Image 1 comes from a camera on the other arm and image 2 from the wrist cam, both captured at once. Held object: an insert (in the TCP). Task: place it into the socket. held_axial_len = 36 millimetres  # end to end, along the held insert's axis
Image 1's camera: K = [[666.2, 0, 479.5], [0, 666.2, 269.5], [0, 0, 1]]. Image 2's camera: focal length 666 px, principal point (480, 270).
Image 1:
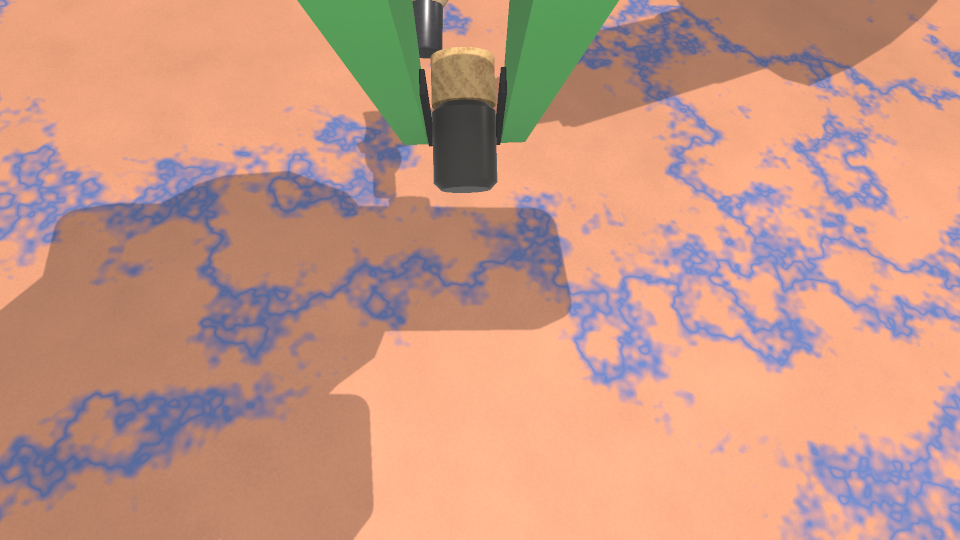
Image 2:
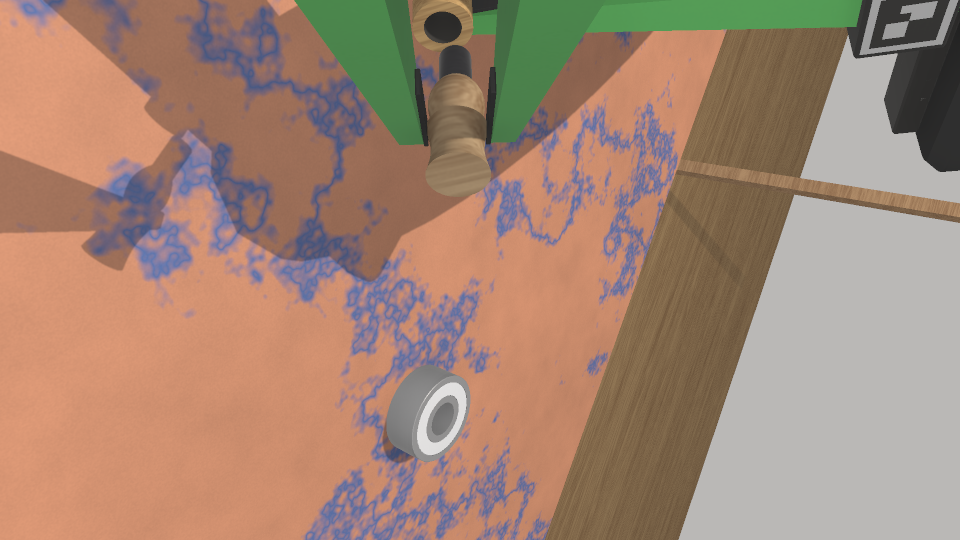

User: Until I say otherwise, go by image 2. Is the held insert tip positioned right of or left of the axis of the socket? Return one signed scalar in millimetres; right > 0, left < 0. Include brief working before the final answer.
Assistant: Leading end at (455, 57), socket at (442, 27)
Gap along the axis ≈ 1.0 mm
Pushed straight in, it lands at (455, 54)
Its miss has a component of 11.6 px right
Scale that way ≈ 4.43 px/mm
Offset = 11.6 / 4.43 = 2.6 mm
Answer: 2.6
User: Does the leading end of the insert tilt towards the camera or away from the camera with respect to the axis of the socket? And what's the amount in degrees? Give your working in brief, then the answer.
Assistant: Leading end at (455, 57)
30 mm back along its center line: (457, 152)
If it were straight, that would be at (458, 156)
The difference has a component of 4.0 px towards the camera
At about 3.28 px/mm, that's 4.0 / 3.28 = 1.2 mm
Its rear end leans asin(1.2 / 30) = 2° that way, so its leading end points away from the camera
Answer: Away, 2°
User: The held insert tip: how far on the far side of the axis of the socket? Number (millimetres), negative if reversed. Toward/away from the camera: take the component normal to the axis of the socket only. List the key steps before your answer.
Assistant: Image 2: leading end at (455, 57), socket at (442, 27)
Image 1: leading end at (424, 53), socket at (462, 57)
Let g be the gap along the axis, d the offset away from image 2's camera, and s the offset to the right in image 2
s ≈ 2.6 mm
In image 2 it looks 6.5 mm out along the axis: 0.62 g + 0.79 d - 0.01 s = 6.5
In image 1 it looks 1.1 mm out along the axis: 0.95 g - 0.09 d + 0.3 s = 1.1
Solving: g = 1.0 mm, d = 7.4 mm
Answer: 7.4
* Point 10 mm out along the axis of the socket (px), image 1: (461, 10)
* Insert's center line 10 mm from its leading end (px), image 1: (425, 5)
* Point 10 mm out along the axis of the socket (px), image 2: (443, 58)
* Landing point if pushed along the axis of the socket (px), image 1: (425, 58)
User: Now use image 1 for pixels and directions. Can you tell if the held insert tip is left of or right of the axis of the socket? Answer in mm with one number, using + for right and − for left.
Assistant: -7.9
